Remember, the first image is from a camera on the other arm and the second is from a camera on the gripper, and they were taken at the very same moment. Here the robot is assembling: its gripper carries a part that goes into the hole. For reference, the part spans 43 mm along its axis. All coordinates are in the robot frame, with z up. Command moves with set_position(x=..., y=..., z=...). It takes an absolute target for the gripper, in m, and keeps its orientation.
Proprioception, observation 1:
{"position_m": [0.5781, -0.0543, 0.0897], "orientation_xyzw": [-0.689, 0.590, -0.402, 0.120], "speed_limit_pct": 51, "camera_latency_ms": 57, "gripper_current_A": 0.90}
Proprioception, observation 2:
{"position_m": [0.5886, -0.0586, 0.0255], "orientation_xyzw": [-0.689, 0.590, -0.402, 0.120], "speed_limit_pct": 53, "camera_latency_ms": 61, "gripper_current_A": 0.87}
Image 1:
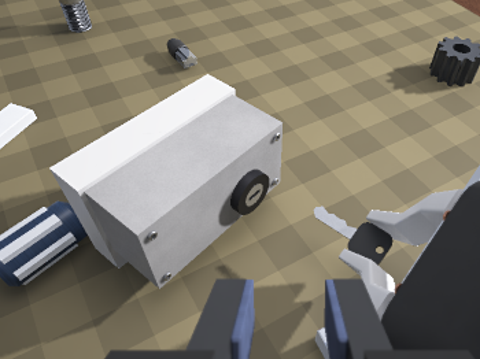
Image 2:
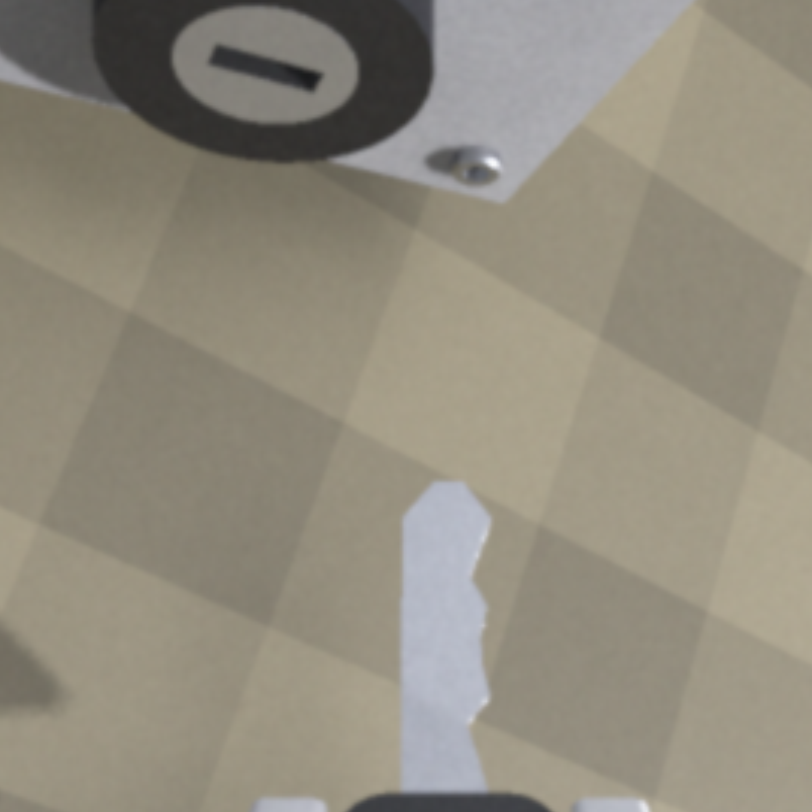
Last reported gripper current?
0.87 A
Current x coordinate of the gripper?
0.5886 m
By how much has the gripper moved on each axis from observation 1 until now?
[0.0105, -0.0043, -0.0642]
